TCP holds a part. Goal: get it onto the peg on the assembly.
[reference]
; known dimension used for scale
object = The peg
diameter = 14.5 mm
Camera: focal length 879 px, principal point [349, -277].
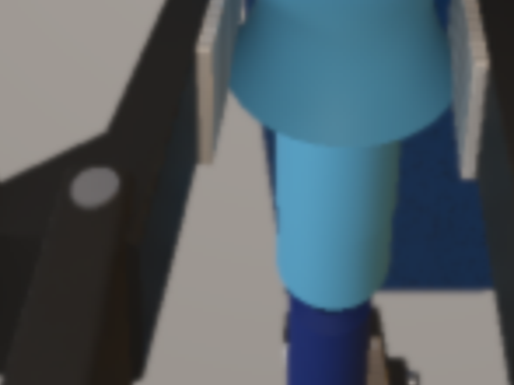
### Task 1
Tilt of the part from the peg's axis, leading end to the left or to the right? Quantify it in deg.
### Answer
0 degrees
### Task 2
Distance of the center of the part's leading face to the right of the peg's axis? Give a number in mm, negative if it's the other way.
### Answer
0
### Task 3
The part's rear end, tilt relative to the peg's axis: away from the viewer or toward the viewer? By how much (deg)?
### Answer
0 degrees
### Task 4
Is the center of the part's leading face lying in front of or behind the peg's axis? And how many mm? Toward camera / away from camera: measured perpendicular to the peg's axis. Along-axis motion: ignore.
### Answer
0 mm
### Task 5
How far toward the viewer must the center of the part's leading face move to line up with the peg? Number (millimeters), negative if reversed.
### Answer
0
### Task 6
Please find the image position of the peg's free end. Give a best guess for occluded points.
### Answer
[331, 286]
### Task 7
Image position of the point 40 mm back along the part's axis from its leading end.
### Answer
[342, 61]
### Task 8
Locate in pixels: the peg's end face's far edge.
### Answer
[332, 259]
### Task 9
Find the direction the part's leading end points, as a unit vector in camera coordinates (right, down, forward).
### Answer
[-0.04, 0.95, 0.30]
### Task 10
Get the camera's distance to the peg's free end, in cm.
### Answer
17.9 cm
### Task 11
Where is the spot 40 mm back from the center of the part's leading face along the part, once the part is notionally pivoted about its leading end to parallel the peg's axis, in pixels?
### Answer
[342, 61]
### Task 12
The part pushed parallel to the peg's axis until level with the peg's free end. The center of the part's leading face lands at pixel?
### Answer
[331, 286]
